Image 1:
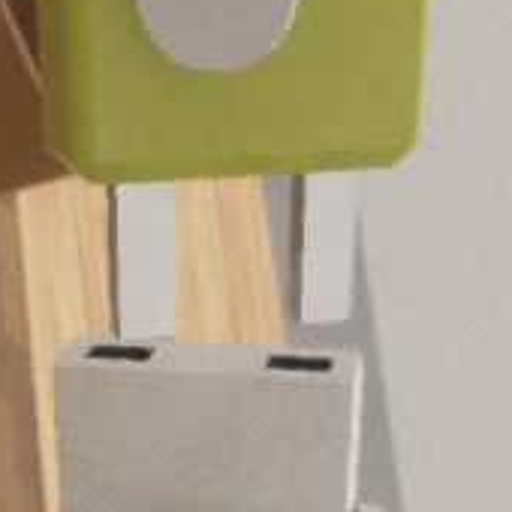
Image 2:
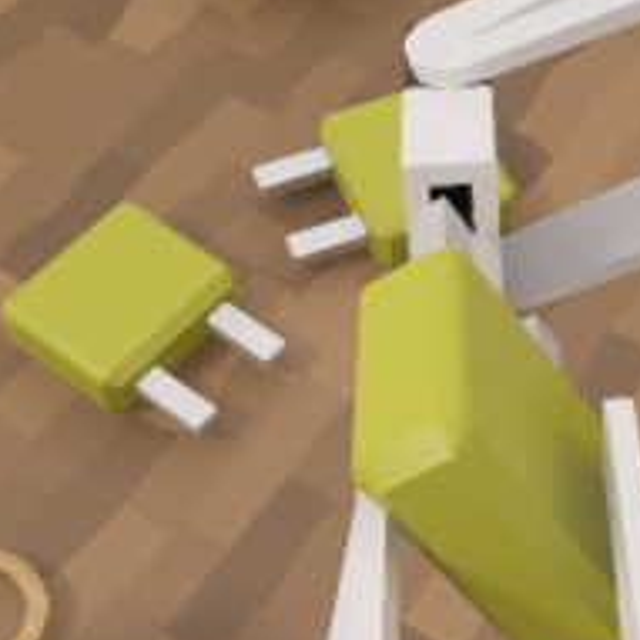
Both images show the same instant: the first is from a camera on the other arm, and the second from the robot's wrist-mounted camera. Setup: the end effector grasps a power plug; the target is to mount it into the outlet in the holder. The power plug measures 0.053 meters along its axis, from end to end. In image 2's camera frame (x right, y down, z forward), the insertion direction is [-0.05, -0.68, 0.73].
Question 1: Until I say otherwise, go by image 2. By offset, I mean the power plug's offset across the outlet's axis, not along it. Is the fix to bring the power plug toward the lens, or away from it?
Away from the lens, 3.5 mm.

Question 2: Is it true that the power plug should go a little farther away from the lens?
Yes

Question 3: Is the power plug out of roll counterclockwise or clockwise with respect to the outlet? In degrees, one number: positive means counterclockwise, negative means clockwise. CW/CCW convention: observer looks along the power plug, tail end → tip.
30

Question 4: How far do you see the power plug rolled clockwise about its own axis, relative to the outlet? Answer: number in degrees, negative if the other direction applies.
-30
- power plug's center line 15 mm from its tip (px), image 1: [233, 198]
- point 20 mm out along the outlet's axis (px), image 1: [209, 189]
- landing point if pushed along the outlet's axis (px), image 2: [489, 256]
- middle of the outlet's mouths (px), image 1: [209, 358]
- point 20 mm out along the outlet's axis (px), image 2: [460, 373]
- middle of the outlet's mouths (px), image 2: [457, 279]
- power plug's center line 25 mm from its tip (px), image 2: [497, 402]
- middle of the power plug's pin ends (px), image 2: [491, 278]
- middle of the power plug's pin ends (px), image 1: [232, 329]
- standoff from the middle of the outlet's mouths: 5.1 mm

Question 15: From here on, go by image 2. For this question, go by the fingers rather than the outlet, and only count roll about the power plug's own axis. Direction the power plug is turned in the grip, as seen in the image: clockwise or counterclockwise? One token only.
counterclockwise

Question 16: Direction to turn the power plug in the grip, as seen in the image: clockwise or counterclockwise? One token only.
clockwise
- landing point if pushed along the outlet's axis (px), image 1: [231, 371]
